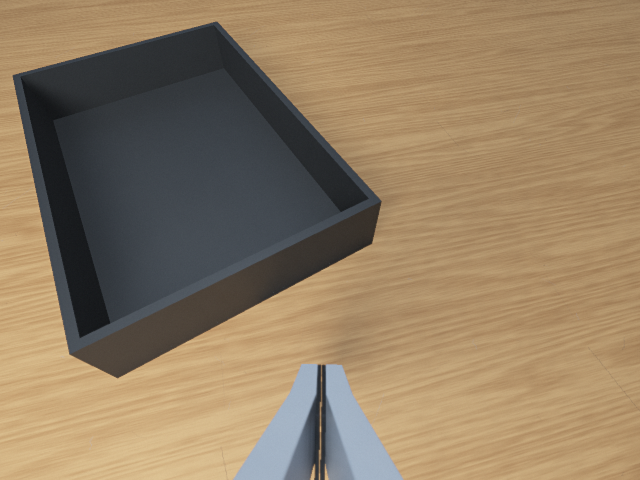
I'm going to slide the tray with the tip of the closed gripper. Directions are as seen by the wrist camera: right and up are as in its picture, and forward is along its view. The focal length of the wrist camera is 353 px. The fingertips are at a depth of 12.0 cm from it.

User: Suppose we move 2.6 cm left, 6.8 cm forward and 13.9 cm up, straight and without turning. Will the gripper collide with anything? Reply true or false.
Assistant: true

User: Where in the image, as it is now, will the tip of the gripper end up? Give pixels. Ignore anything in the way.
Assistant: (271, 76)
